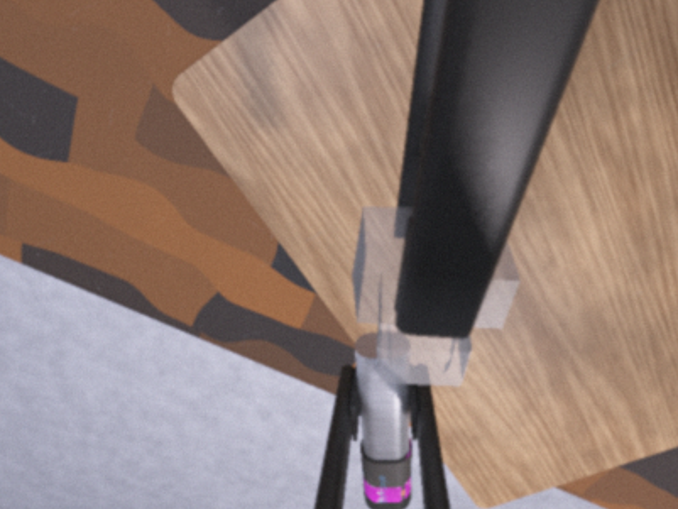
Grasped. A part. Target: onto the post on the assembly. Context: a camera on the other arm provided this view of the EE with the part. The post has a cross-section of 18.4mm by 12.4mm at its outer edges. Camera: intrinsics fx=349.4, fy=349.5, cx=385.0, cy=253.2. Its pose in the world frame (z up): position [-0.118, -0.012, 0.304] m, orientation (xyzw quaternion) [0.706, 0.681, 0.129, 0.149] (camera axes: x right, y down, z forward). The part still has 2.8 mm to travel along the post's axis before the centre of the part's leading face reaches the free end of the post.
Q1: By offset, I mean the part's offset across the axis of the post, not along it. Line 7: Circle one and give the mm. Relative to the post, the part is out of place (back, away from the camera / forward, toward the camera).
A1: Forward, toward the camera, 8.2 mm
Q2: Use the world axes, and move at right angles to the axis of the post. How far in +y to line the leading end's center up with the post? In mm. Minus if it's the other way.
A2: -11.4
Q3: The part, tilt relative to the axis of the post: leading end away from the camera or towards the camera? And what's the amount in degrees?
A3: Away, 16 deg
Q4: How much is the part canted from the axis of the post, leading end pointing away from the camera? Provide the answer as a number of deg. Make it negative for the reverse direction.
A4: 16
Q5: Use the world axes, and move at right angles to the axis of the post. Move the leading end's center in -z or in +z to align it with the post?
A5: -z
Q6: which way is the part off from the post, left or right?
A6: right
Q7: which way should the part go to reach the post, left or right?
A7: left
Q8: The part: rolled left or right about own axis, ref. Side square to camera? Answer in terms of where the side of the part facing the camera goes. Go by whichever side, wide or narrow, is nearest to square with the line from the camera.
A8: Right
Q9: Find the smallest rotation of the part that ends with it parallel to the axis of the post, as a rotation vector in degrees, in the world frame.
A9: [0, -16, 1]
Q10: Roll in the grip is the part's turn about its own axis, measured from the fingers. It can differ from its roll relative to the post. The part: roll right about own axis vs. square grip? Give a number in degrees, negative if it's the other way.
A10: -2
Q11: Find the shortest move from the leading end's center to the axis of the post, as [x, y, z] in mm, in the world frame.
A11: [-0.9, -11.4, -8.3]
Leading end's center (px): [419, 356]
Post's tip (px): [382, 344]
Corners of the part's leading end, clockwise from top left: [381, 329], [456, 332], [462, 386], [377, 382]
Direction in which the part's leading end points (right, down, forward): [0.01, 0.72, 0.69]
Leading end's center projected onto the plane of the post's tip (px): [419, 363]
